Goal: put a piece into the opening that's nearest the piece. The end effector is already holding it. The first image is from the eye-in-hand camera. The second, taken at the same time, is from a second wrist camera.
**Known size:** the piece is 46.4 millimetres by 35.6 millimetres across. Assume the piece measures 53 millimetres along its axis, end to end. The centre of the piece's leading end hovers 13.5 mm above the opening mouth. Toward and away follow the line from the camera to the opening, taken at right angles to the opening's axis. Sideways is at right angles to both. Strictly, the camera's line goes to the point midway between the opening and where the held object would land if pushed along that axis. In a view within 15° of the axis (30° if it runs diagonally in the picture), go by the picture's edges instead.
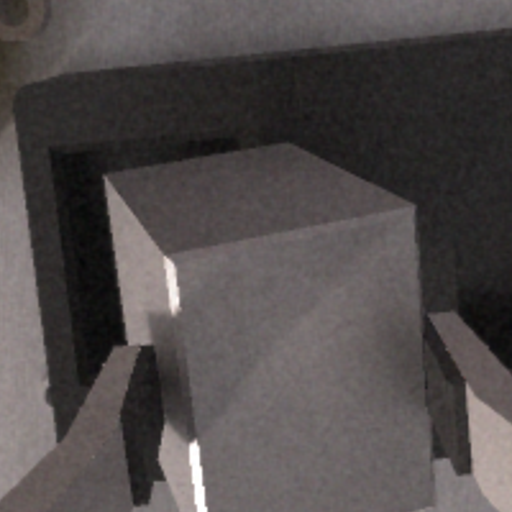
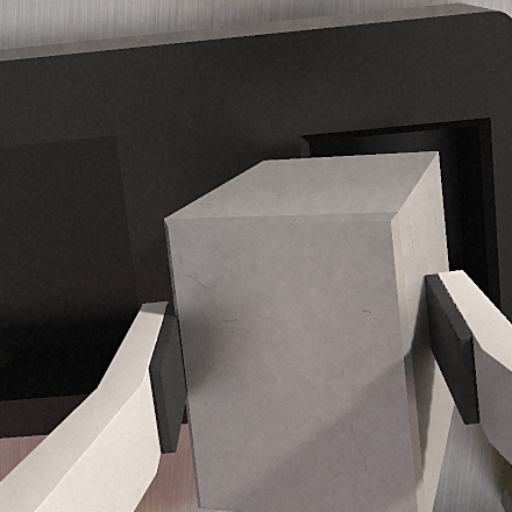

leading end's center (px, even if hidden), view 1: (211,274)
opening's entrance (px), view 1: (161,259)
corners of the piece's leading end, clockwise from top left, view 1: (108,177), (282,147), (303,361), (140,400)
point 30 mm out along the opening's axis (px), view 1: (145,305)
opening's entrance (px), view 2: (402,241)
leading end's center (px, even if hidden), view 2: (360,267)
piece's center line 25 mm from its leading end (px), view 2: (332,308)
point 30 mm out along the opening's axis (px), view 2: (429,294)
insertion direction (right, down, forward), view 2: [0.03, -0.17, 0.98]
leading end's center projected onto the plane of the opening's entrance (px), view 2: (353,245)
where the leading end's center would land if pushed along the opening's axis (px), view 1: (213,255)

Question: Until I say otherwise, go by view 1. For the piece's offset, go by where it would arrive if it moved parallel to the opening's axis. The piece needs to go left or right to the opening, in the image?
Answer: Left

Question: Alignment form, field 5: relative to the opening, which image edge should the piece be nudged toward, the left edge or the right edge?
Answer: Left edge

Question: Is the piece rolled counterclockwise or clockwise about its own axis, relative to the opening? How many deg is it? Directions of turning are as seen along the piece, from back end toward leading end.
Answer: 1 deg counterclockwise

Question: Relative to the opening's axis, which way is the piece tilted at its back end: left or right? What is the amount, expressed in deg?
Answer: 18 deg right

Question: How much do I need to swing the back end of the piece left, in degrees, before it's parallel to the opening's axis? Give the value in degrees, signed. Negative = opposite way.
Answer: 18

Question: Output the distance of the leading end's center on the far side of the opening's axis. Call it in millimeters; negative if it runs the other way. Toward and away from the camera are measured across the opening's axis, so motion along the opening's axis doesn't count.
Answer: -3.5

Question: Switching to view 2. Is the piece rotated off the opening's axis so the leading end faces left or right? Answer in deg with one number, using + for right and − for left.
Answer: 15
